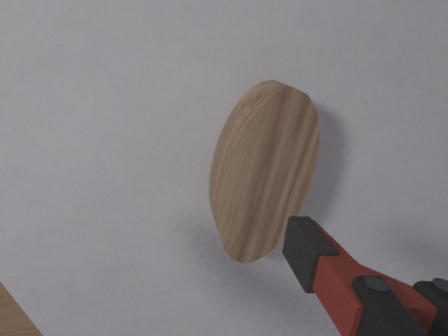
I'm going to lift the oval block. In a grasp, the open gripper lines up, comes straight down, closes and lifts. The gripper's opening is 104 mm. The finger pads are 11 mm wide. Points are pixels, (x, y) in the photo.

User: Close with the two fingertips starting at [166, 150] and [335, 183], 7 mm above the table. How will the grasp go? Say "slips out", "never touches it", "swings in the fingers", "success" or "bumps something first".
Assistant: success
